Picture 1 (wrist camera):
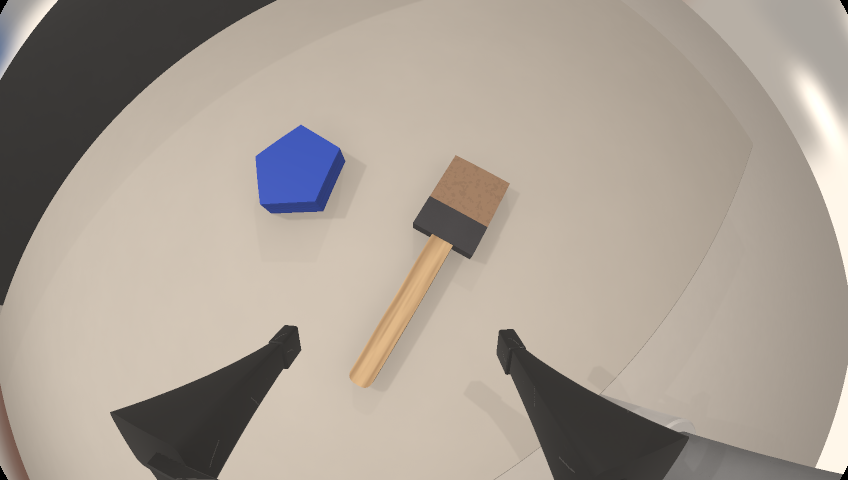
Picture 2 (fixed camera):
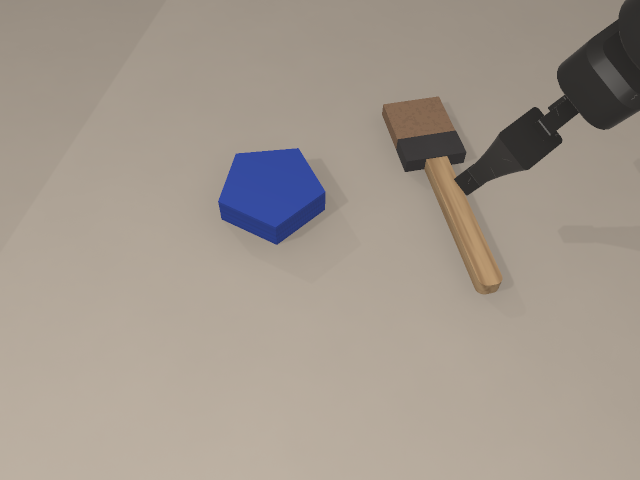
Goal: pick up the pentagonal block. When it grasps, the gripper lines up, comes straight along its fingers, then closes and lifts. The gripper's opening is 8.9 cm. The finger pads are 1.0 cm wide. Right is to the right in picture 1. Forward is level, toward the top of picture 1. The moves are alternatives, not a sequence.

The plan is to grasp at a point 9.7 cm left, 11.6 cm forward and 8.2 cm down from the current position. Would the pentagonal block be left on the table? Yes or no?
No

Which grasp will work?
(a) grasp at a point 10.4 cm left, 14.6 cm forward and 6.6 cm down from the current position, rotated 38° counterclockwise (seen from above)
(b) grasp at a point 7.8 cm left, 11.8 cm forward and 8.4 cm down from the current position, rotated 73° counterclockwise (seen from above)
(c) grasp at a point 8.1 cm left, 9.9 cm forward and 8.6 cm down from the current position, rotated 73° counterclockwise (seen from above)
(b)

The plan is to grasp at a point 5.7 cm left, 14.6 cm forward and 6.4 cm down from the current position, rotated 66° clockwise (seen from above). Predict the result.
The fingers miss it, and close on air.

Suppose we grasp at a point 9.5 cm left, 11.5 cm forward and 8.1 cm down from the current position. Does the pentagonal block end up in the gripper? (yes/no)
yes

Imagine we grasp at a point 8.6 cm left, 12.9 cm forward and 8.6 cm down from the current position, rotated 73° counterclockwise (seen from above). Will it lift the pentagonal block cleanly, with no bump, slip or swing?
Yes.

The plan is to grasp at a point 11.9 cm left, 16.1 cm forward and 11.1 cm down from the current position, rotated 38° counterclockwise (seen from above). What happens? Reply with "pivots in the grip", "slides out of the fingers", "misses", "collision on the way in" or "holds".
collision on the way in

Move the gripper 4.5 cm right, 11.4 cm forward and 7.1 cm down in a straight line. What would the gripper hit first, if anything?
Nothing

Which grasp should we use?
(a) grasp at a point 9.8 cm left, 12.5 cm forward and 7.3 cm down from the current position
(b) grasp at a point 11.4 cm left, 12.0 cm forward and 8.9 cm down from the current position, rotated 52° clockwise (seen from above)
(b)

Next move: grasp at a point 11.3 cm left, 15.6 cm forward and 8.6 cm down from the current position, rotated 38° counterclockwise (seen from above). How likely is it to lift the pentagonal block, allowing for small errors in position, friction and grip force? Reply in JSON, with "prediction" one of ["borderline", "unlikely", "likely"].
{"prediction": "likely"}
